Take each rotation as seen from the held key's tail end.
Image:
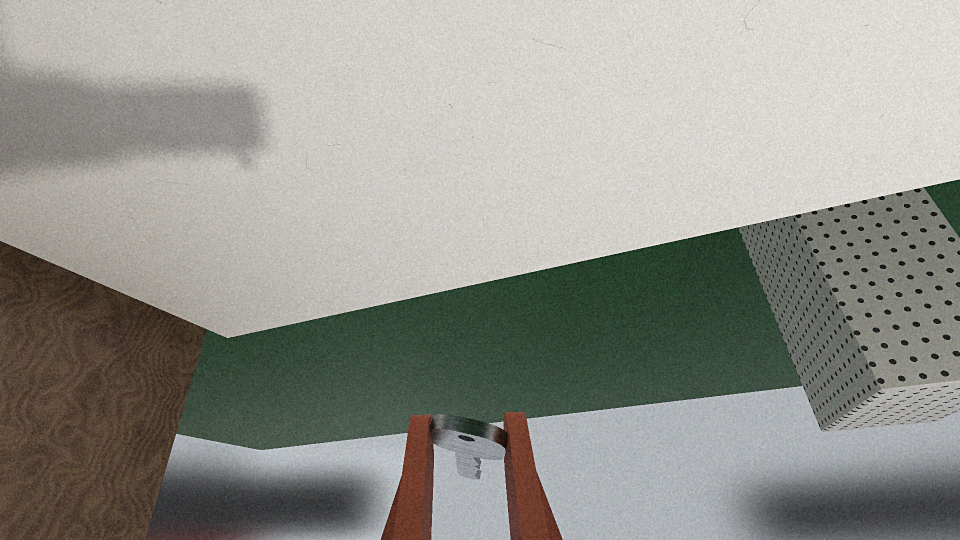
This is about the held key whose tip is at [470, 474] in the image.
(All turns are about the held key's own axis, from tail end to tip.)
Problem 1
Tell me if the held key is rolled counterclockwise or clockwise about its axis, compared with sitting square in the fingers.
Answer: Clockwise
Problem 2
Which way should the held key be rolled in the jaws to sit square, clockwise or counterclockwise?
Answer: Counterclockwise
